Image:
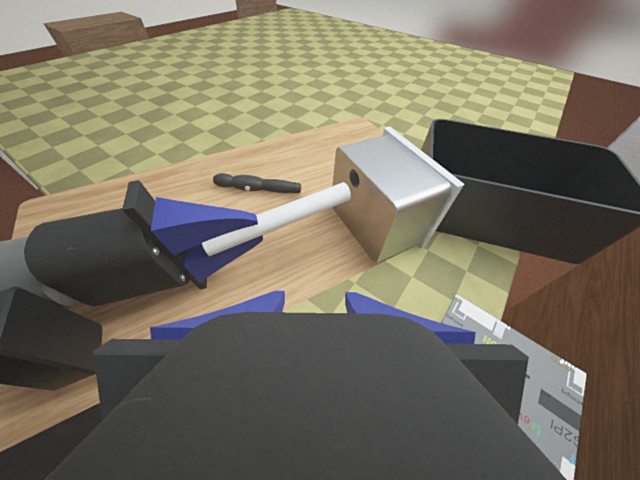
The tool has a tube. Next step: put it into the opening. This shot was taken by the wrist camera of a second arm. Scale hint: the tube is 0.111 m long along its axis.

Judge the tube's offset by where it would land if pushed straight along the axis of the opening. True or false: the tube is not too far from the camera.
True
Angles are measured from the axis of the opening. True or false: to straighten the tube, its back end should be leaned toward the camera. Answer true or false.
true
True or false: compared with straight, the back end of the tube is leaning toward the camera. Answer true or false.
false
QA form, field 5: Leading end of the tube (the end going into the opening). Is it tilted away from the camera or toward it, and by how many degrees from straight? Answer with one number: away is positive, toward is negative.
-3°
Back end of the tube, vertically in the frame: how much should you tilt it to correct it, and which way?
3°, up
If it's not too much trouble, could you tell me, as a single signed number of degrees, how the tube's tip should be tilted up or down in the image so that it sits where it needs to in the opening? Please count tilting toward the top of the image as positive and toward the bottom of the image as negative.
-3°
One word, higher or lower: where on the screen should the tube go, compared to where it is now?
higher
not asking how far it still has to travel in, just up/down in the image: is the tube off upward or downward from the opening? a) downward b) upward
a
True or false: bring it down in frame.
False
